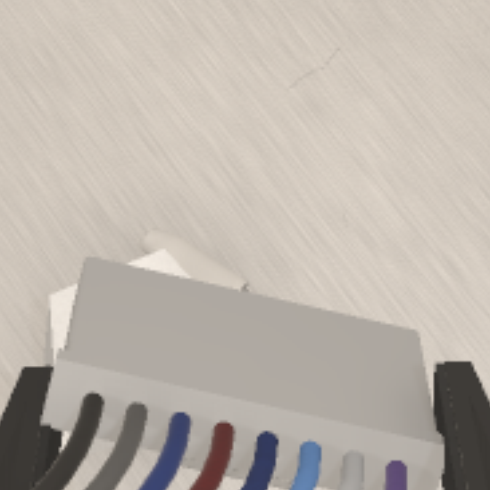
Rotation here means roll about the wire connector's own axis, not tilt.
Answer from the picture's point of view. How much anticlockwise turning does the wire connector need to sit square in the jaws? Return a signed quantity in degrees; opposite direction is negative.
+14

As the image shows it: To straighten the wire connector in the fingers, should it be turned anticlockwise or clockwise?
anticlockwise

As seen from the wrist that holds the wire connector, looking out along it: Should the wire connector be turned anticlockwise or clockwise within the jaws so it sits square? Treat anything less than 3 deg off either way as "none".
anticlockwise
